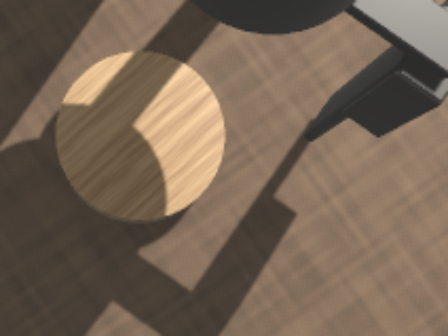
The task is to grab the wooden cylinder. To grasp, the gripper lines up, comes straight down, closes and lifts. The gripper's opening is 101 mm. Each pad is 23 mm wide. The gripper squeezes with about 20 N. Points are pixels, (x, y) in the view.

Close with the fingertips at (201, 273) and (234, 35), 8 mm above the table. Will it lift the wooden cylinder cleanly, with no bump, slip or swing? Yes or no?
No
